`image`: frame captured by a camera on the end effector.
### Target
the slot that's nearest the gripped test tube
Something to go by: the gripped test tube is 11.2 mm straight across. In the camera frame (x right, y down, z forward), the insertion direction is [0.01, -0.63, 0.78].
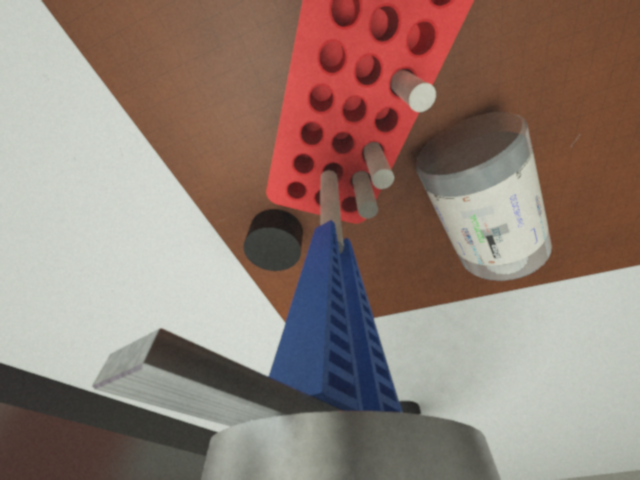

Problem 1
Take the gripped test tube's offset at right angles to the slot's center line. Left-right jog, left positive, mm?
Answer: -3 mm
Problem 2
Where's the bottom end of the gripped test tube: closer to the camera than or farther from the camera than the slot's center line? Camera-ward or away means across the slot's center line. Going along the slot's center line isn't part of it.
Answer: Farther
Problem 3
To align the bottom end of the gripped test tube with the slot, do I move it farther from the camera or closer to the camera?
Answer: Closer
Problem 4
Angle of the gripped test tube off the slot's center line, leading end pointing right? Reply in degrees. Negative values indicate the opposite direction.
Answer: 0
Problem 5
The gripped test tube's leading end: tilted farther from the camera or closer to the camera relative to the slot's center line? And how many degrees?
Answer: Closer, 4 deg
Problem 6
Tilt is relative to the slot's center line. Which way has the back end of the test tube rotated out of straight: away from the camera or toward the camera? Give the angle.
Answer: Away from the camera, 4°
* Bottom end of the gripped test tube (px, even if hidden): (328,177)
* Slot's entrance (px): (333,173)
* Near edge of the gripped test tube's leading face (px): (328,170)
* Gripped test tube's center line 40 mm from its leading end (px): (330,214)
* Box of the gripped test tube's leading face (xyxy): [321, 170, 336, 184]
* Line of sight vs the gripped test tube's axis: 30 deg
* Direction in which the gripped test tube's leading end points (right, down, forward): [0.00, -0.68, 0.73]
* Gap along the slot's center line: 3 mm
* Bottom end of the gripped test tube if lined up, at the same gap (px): (333,174)
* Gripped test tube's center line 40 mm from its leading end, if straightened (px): (329,210)
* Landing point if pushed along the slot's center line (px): (328,175)
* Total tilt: 4 deg
